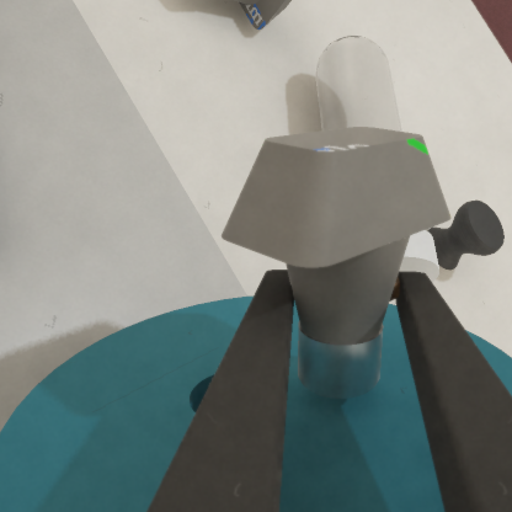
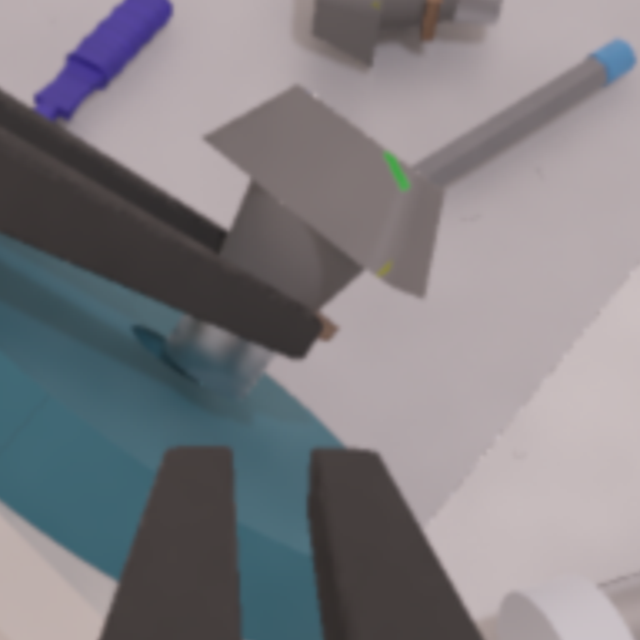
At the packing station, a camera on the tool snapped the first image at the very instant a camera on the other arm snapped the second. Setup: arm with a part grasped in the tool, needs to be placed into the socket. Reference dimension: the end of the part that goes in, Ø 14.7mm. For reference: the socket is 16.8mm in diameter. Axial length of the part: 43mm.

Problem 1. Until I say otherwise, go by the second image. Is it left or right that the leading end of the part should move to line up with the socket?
left

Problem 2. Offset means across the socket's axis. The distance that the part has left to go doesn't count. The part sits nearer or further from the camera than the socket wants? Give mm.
Nearer, 18 mm.

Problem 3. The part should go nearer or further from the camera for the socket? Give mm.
Further, 18 mm.
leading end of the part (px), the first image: x=338, y=375
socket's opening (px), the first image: x=237, y=394
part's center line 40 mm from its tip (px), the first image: x=347, y=153
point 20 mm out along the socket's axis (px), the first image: x=234, y=293
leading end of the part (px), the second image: x=203, y=372
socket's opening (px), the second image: x=174, y=355
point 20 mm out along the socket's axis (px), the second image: x=245, y=256
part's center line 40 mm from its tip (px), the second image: x=360, y=152
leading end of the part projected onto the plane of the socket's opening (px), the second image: x=185, y=396
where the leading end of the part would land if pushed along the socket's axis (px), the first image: x=338, y=397
